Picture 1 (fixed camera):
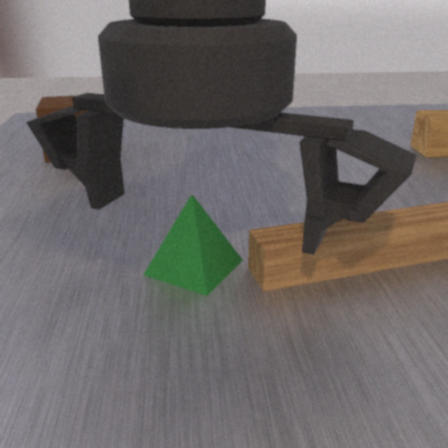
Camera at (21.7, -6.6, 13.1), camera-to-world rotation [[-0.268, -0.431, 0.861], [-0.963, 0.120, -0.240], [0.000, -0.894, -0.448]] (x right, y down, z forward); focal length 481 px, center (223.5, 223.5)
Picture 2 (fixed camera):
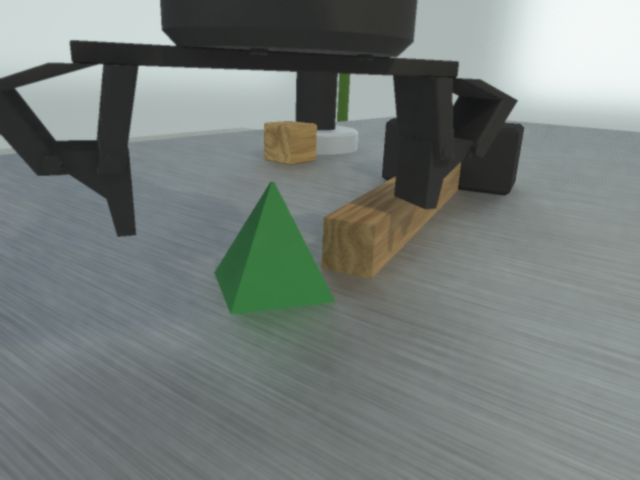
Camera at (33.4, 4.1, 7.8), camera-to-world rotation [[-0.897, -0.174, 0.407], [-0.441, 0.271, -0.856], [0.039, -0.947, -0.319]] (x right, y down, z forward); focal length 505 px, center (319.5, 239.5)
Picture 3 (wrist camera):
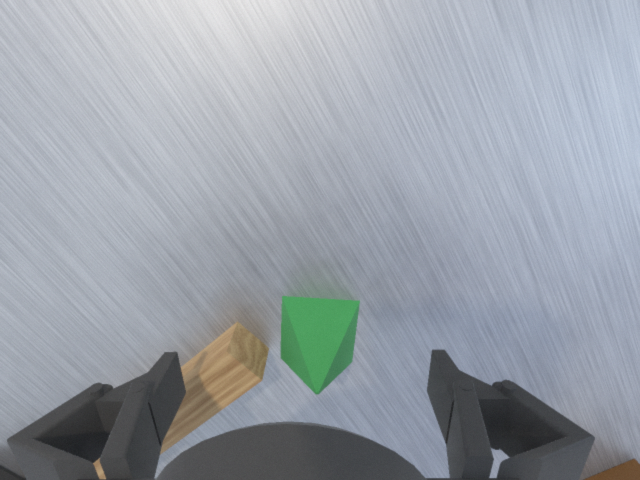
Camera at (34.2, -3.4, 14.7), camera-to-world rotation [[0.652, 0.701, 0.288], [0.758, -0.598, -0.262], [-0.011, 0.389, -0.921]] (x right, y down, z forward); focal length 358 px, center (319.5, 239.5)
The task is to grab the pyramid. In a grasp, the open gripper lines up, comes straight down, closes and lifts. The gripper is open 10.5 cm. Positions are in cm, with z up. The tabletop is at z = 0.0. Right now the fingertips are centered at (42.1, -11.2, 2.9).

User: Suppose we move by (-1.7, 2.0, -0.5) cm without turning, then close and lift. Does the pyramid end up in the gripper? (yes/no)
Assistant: no
